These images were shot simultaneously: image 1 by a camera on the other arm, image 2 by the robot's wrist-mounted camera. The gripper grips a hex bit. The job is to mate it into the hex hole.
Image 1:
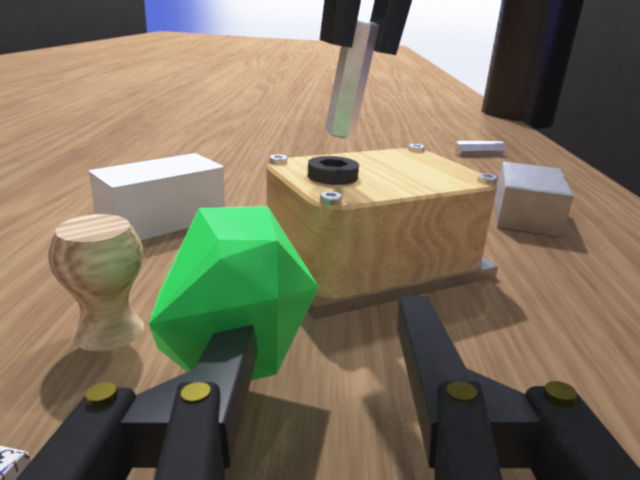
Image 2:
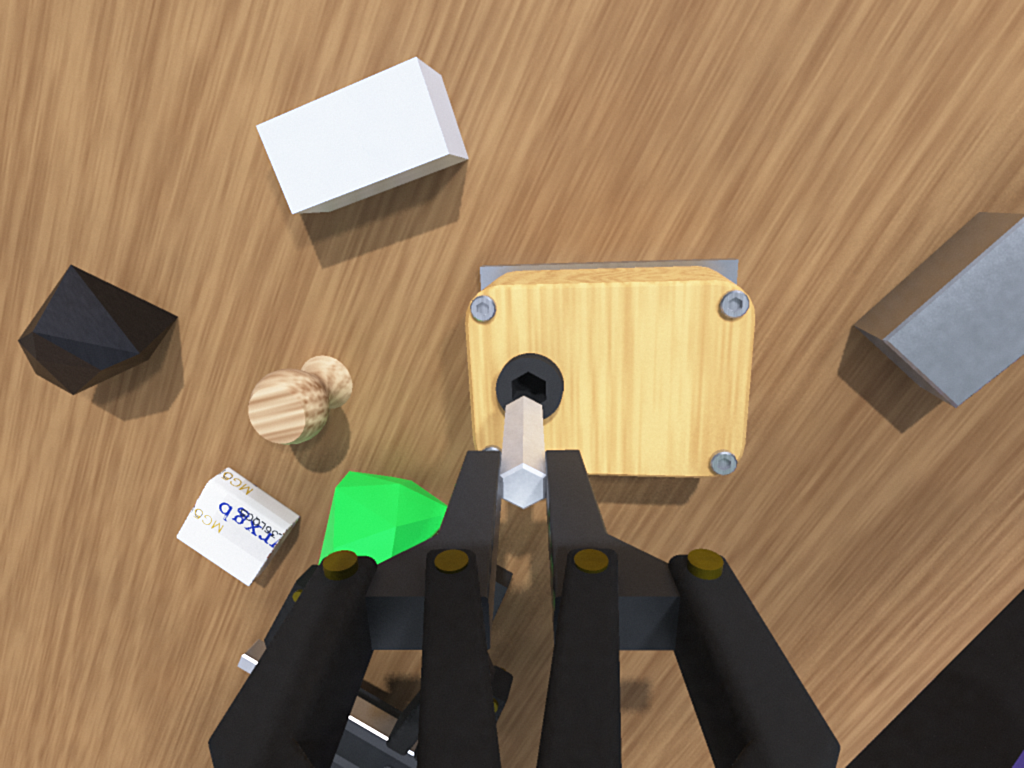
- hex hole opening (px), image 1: (333, 162)
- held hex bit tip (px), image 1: (339, 134)
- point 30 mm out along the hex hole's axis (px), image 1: (339, 68)
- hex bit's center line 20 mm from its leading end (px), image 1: (352, 70)
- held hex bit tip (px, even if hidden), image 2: (524, 413)
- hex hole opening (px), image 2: (528, 390)
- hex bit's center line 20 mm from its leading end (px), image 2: (523, 452)
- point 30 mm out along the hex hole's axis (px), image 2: (511, 435)
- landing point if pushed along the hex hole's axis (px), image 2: (529, 400)
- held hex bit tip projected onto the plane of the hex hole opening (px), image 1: (337, 165)
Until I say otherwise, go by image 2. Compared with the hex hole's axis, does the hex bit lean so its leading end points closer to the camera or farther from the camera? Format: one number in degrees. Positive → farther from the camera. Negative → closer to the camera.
-0.8
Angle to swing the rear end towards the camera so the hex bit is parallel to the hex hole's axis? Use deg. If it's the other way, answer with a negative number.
0.8
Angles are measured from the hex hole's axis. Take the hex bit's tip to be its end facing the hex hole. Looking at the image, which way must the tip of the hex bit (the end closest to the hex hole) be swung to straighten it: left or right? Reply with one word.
right
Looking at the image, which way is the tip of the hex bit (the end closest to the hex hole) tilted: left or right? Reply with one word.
left
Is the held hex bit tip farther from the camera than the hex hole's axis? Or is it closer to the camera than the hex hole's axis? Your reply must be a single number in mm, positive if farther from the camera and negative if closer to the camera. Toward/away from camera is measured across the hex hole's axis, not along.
2
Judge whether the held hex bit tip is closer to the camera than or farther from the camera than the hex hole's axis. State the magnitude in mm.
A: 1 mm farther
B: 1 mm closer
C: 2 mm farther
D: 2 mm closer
C
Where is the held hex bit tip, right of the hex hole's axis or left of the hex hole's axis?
right
